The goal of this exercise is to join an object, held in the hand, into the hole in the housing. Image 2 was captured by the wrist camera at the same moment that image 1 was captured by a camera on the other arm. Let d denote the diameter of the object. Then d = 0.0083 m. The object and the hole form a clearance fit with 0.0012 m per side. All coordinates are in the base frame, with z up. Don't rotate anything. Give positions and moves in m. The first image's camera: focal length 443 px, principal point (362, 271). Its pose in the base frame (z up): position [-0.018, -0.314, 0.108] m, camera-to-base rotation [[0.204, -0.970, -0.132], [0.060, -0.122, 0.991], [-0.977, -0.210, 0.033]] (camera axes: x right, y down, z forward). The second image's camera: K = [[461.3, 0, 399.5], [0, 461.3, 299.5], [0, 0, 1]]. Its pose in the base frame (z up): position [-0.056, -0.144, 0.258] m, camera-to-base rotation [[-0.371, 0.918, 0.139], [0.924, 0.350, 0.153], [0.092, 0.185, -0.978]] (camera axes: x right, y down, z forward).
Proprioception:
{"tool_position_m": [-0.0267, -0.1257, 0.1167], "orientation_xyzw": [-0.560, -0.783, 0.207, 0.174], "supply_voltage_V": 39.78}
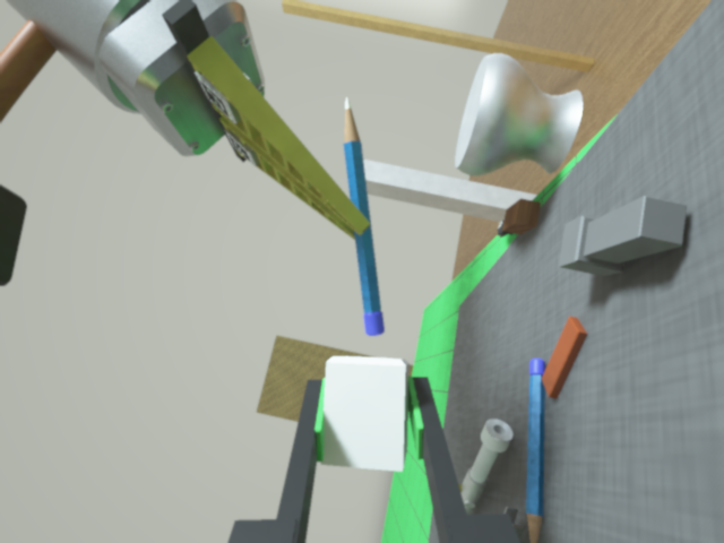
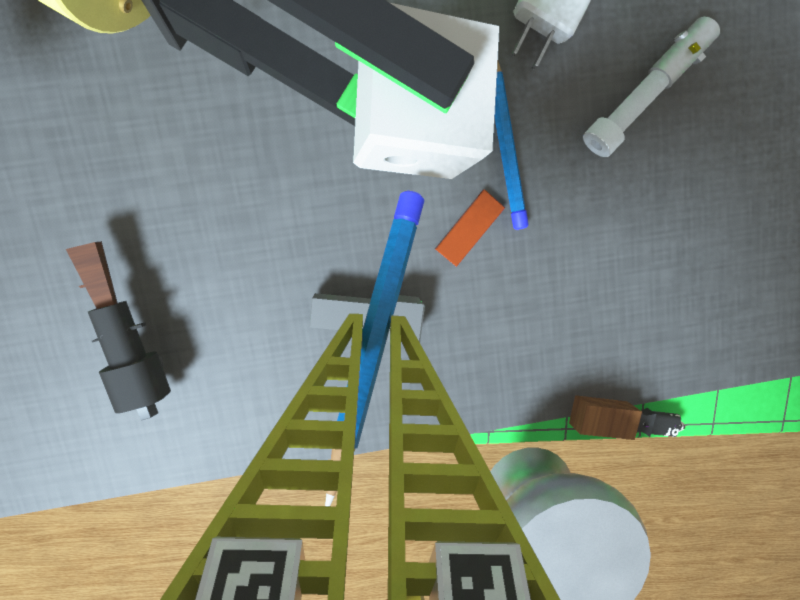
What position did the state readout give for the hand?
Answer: [-0.0267, -0.1257, 0.1167]

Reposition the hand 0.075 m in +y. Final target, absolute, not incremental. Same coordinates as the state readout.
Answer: [-0.0267, -0.0507, 0.1167]

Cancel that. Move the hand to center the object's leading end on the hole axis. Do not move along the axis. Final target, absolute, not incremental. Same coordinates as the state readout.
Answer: [-0.0256, -0.1304, 0.1190]
